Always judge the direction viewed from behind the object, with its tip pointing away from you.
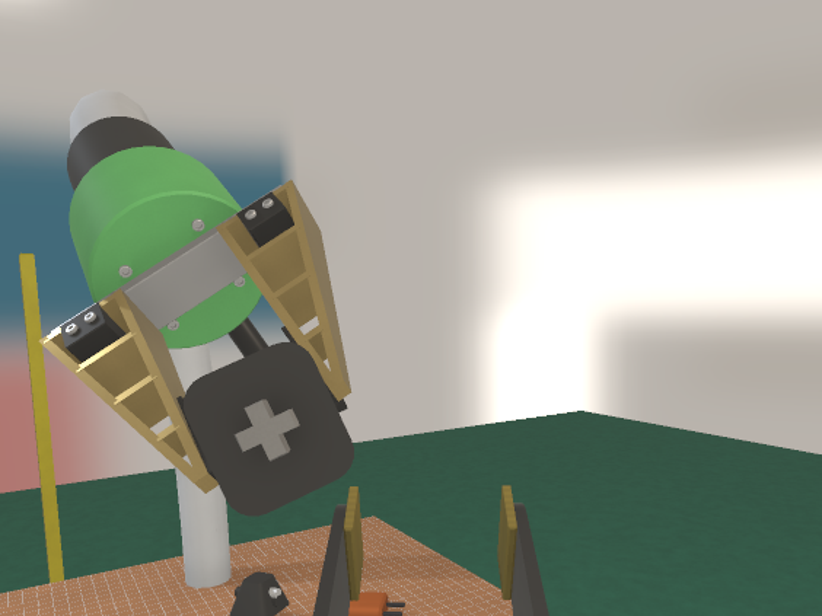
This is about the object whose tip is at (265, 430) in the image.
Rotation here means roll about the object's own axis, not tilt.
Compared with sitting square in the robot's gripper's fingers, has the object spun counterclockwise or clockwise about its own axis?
Counterclockwise
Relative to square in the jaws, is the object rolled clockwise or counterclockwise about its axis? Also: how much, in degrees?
10 degrees counterclockwise
